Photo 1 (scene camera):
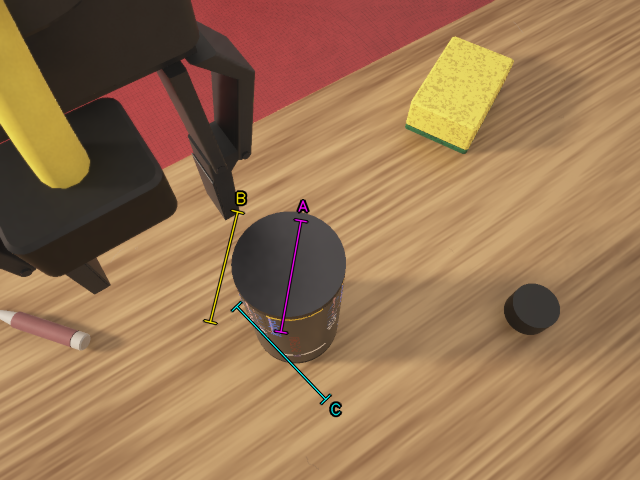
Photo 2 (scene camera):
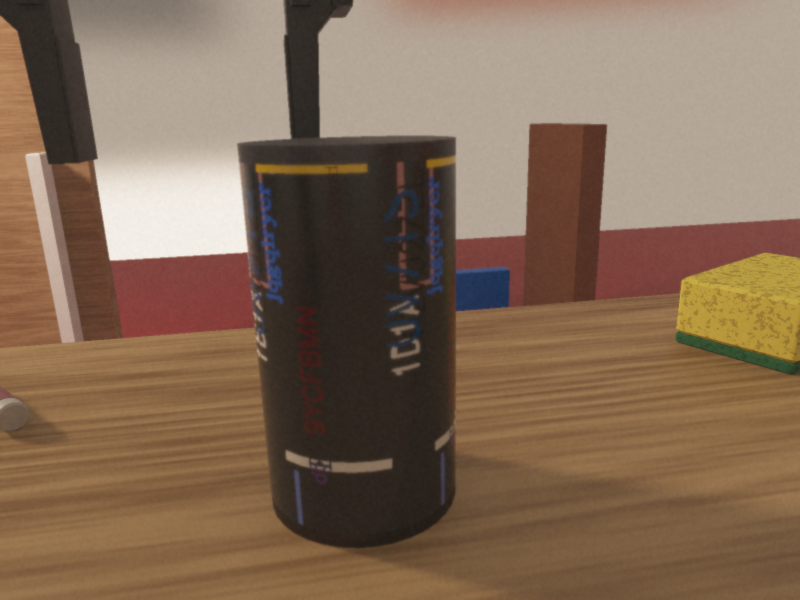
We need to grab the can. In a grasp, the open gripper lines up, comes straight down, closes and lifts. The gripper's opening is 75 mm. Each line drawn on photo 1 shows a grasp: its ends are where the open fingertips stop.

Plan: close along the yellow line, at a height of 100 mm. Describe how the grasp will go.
It slips out as the fingers close.
